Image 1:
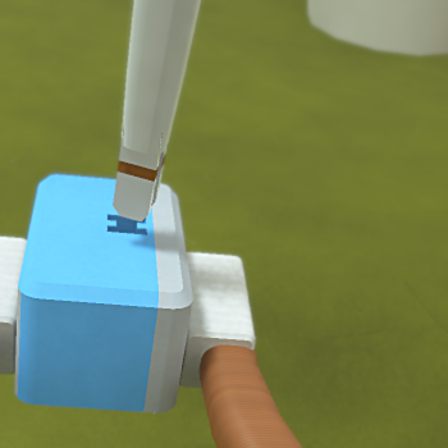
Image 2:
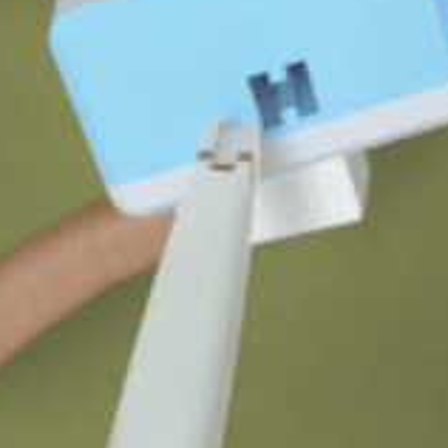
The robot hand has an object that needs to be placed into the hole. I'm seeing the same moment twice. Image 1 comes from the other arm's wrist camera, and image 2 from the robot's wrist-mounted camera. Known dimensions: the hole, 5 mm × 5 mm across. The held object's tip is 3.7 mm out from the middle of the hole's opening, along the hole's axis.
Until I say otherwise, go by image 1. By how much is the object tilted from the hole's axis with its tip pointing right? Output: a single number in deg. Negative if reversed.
-2.3
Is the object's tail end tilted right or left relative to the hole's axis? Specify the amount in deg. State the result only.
Right, 2.3°
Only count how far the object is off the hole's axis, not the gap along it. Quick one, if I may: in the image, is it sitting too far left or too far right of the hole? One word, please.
right
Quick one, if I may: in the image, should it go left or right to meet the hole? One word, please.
left
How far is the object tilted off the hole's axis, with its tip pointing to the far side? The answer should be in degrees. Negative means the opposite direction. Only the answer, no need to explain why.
8.0
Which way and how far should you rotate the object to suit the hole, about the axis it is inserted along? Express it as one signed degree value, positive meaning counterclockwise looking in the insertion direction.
+16.5°
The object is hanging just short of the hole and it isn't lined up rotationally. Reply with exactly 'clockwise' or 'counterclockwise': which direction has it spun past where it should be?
clockwise
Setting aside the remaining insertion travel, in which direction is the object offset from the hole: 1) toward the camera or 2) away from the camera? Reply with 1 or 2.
1
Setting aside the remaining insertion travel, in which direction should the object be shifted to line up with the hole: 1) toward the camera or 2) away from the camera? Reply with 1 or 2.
2
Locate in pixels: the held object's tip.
(133, 213)
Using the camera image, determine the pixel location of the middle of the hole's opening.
(127, 224)
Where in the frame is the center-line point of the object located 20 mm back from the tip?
(159, 54)
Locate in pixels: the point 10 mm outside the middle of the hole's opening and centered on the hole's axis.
(135, 149)
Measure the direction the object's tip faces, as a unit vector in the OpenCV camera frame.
[-0.14, 0.77, 0.63]
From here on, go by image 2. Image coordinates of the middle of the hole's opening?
(284, 95)
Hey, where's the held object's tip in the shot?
(235, 135)
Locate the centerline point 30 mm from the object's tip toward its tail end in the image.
(187, 350)
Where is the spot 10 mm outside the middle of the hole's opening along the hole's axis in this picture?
(288, 149)
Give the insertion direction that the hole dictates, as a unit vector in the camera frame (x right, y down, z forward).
[0.03, -0.64, 0.77]
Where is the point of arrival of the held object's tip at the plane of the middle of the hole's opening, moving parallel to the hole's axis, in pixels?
(234, 115)
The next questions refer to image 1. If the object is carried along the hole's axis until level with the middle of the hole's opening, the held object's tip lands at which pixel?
(130, 240)
